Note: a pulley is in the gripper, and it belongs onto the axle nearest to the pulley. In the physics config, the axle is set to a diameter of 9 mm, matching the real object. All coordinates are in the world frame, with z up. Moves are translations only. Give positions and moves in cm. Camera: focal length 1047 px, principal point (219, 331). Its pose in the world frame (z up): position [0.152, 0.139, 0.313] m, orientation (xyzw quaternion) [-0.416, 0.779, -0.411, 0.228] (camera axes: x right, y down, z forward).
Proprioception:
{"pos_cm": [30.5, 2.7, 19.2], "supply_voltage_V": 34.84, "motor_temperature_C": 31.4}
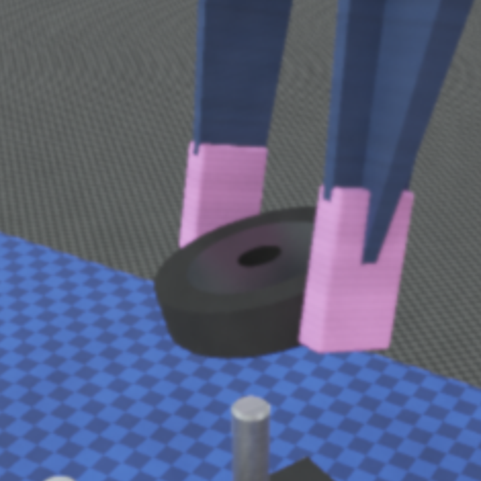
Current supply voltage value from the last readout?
34.84 V

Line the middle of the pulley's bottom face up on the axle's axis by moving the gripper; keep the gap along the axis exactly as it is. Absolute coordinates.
[30.9, 3.0, 19.2]
